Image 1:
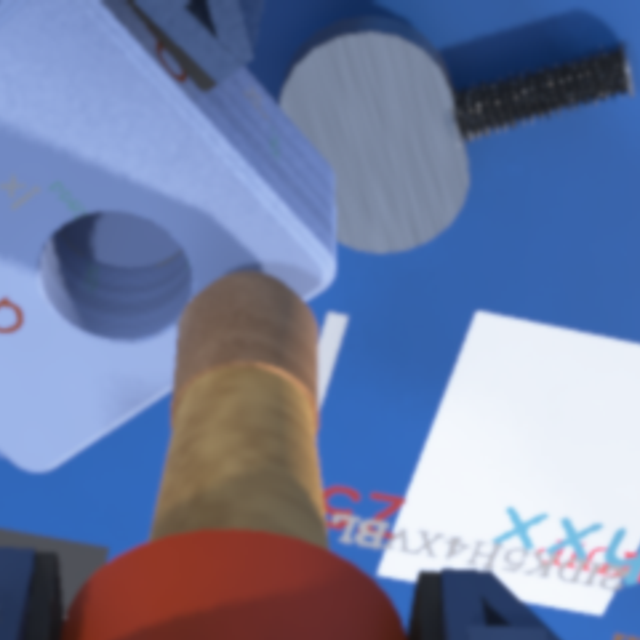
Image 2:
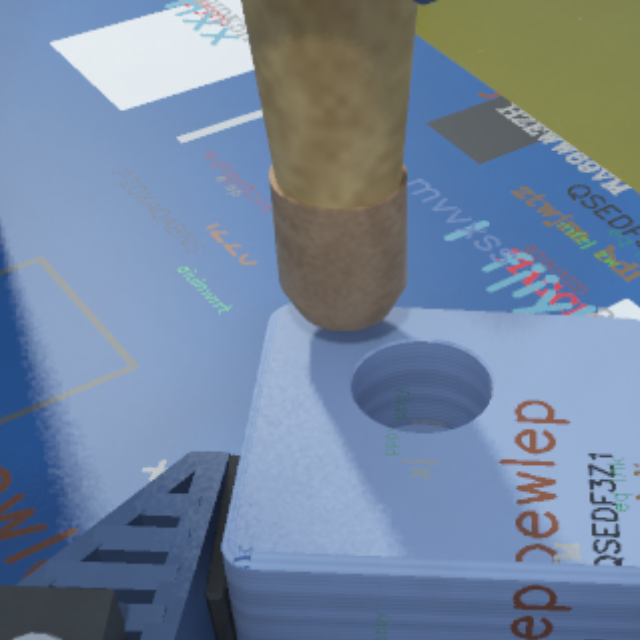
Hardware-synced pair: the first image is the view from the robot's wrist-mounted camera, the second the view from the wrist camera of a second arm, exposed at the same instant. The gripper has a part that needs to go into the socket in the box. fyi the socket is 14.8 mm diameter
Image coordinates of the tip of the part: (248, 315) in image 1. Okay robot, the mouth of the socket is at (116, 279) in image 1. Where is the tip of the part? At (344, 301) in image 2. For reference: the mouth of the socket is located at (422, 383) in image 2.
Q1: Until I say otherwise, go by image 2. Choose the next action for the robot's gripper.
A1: Shift the part 8.0 mm to the right and 10.2 mm nearer to the camera. Then guide it straight in.
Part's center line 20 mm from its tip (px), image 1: (242, 456)
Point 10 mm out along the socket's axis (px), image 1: (107, 346)
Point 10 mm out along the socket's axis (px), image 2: (423, 304)
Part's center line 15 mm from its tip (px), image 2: (338, 175)
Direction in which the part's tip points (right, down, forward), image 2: [-0.06, 0.66, 0.75]
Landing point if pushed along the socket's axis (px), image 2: (345, 323)
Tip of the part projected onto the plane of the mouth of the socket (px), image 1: (249, 297)
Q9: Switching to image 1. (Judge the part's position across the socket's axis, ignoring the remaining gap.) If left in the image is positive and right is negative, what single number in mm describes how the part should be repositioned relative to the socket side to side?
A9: +13.0 mm
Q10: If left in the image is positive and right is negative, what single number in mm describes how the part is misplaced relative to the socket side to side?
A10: -13.0 mm
